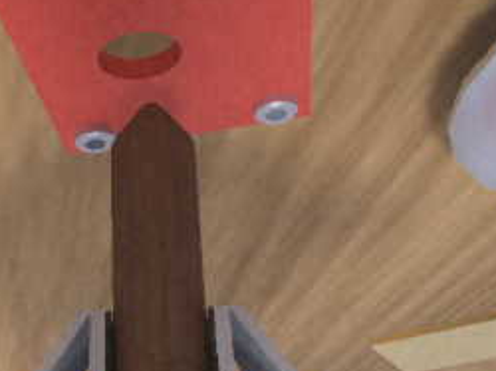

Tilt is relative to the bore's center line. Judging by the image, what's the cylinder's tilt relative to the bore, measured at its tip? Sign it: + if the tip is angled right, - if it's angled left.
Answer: 3°
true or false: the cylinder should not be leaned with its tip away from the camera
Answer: true
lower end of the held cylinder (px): (151, 110)
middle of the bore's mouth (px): (139, 56)
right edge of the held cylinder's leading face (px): (162, 109)
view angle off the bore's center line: 57°
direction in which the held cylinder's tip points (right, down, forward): [-0.01, -0.86, 0.50]
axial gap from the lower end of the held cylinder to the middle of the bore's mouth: 0.86 cm
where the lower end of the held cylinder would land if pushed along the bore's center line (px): (145, 56)
